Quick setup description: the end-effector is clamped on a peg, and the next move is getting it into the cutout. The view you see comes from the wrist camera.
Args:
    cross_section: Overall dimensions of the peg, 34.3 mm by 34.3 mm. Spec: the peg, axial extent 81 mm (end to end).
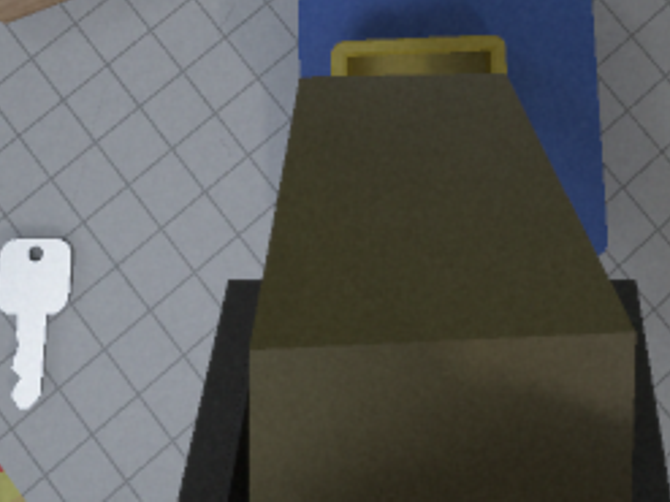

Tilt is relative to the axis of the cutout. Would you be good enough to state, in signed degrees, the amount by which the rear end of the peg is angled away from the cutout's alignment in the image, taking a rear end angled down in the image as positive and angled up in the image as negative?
+15°

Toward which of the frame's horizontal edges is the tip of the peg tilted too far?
Toward the top edge

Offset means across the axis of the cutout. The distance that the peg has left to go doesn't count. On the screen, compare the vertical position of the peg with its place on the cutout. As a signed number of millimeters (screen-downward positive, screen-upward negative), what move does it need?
-2 mm

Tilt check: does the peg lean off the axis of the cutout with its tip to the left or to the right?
Left

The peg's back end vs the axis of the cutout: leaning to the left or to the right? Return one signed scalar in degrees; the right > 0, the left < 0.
3

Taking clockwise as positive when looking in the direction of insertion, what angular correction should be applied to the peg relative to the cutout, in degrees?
-2°

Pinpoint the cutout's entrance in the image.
(421, 127)

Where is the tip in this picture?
(403, 175)

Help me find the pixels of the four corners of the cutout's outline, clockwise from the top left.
(346, 56), (490, 50), (497, 199), (350, 207)

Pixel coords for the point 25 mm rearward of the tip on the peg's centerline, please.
(410, 242)

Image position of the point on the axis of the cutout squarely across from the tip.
(426, 161)

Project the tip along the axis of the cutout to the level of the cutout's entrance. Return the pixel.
(405, 137)

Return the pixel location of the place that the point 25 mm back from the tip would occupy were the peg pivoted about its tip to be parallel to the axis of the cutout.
(401, 196)

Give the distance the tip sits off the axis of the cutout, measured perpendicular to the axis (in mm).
4
